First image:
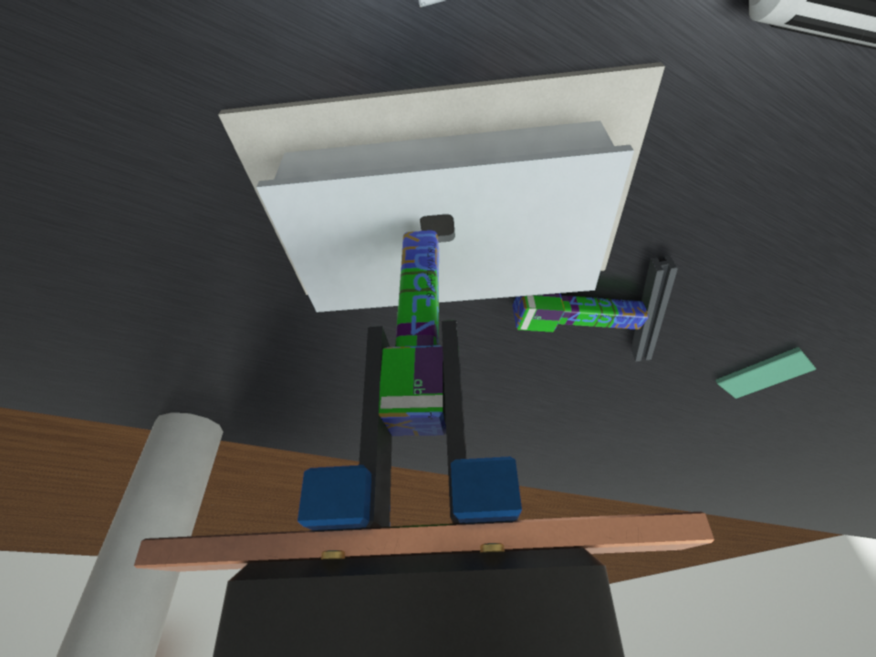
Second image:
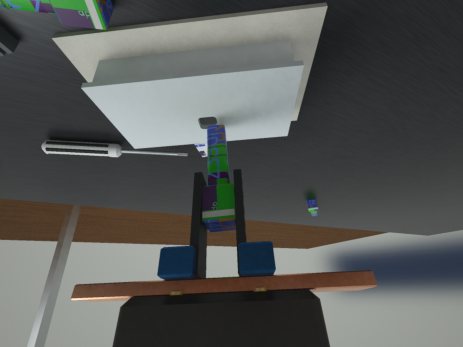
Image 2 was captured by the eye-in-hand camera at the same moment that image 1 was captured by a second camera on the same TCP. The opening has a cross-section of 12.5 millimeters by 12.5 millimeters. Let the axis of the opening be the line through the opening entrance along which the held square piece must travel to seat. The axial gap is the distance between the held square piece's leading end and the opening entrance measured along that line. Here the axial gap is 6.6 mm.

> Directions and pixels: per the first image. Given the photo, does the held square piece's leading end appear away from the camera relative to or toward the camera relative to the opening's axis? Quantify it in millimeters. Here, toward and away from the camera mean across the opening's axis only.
0 mm
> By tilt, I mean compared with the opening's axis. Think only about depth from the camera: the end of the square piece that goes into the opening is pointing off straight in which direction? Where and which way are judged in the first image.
Toward the camera
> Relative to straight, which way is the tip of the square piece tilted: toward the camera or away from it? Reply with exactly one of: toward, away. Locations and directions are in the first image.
toward
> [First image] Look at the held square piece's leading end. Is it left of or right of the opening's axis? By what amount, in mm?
6 mm left
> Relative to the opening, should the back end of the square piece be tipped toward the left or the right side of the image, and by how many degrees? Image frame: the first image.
Toward the right side, 2 degrees
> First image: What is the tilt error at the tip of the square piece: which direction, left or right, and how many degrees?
Right, 2°
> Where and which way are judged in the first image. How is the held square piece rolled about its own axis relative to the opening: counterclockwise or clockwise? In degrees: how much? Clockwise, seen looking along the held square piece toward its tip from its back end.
0°
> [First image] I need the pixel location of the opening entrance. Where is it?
(437, 229)
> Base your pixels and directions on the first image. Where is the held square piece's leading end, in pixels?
(421, 241)
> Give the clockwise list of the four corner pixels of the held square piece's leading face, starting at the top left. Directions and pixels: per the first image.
(404, 231), (434, 230), (437, 251), (409, 252)
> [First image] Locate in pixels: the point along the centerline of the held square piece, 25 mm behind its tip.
(419, 299)
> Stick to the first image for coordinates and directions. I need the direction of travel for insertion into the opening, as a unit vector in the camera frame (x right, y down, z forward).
[-0.02, -0.78, 0.62]
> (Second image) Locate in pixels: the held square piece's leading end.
(216, 130)
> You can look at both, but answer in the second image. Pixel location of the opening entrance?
(208, 123)
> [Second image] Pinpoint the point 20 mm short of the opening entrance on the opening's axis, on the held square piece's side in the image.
(208, 147)
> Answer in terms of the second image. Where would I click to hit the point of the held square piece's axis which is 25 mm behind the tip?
(218, 160)
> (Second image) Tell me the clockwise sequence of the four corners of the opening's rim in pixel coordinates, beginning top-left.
(197, 118), (215, 116), (218, 128), (201, 129)
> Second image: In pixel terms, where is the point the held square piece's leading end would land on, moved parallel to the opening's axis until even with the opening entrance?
(216, 122)
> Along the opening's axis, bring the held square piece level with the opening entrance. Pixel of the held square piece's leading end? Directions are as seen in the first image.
(421, 229)
